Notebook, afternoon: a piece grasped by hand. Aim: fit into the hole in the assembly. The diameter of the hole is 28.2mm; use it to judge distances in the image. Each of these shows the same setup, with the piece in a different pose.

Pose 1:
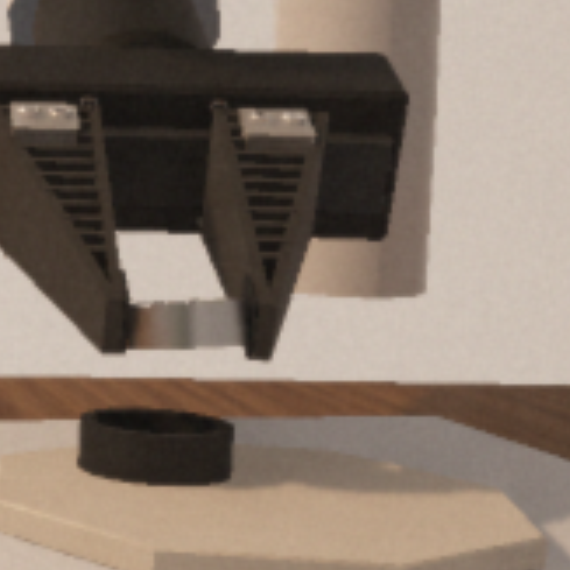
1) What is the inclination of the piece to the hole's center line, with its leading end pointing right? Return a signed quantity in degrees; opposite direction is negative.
+6.1

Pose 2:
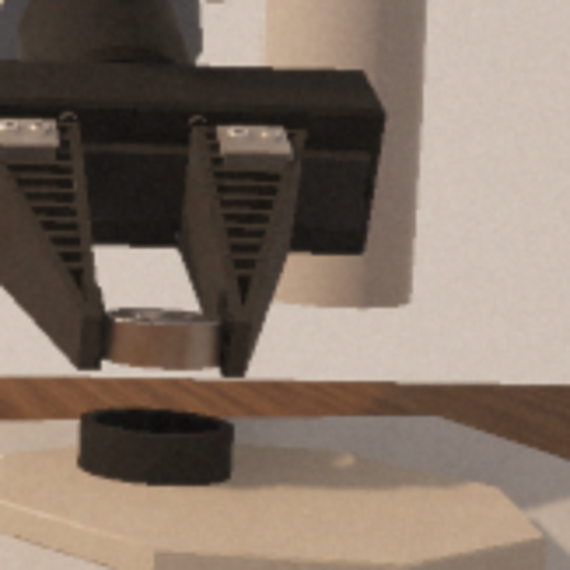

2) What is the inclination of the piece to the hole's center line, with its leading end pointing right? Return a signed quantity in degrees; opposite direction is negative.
-0.1

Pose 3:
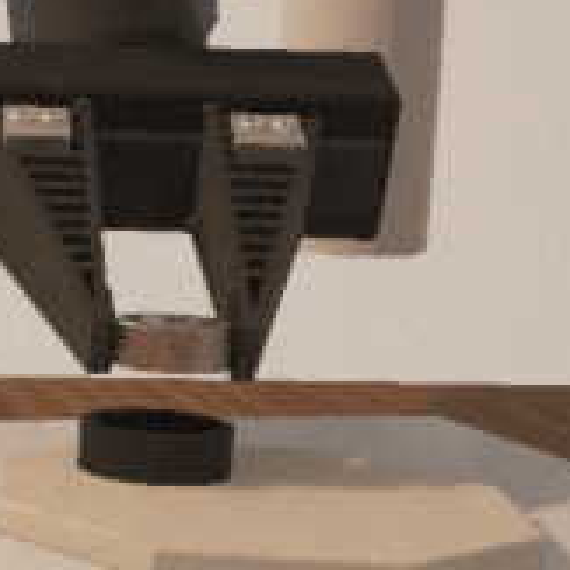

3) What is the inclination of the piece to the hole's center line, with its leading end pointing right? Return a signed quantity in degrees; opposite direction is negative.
-0.2

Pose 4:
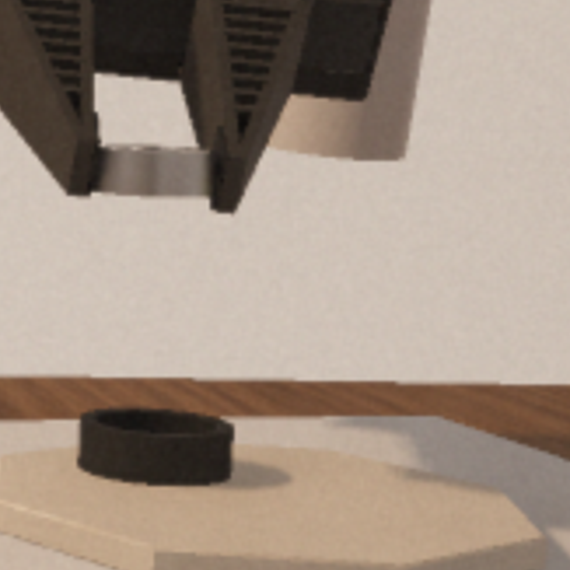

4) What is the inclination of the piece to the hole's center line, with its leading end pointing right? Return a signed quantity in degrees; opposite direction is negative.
-0.3

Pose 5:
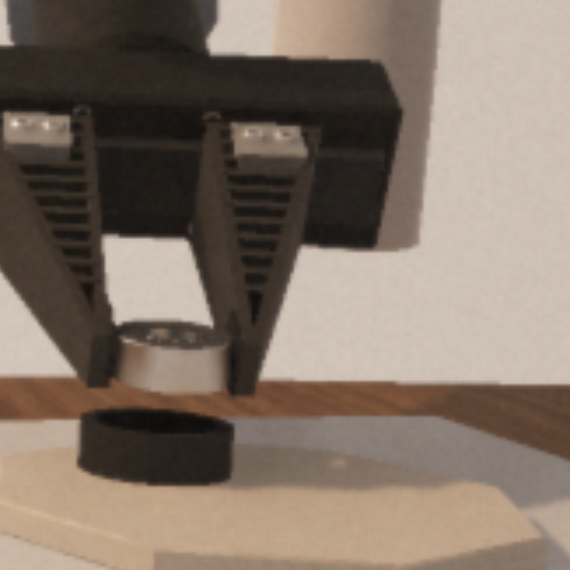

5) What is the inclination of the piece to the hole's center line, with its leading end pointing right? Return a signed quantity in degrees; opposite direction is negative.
-1.5

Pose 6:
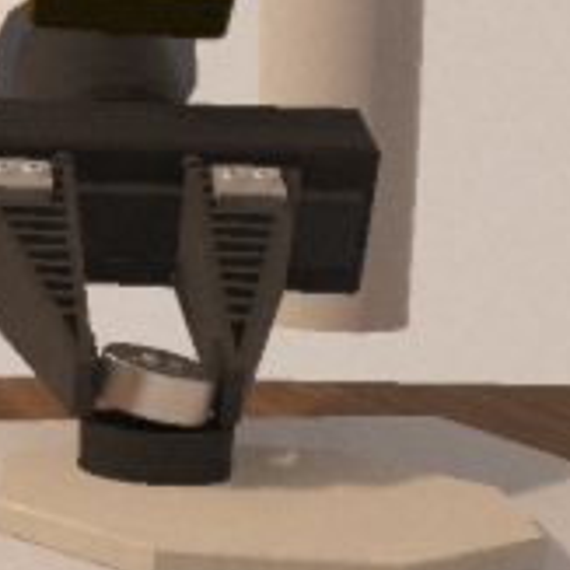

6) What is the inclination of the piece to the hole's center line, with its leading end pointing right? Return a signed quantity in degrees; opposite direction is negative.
-11.0

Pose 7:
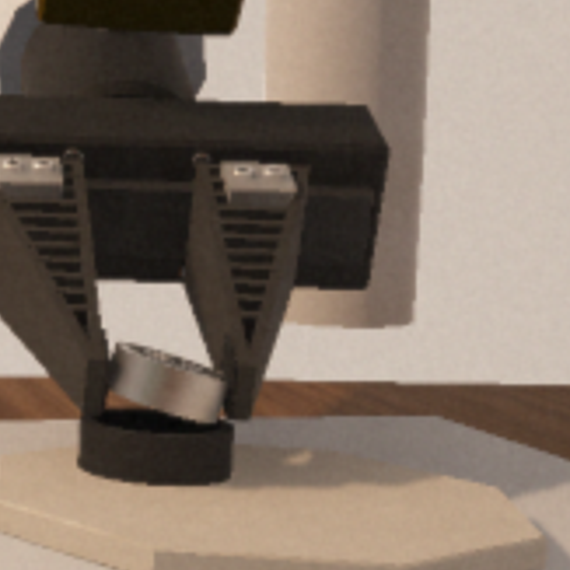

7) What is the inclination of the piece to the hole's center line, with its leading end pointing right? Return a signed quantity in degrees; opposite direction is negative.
-14.8

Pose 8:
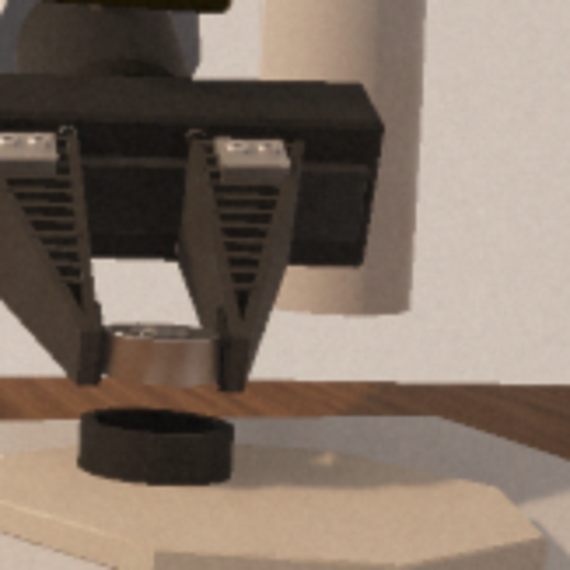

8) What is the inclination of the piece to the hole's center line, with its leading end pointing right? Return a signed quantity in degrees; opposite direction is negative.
0.0
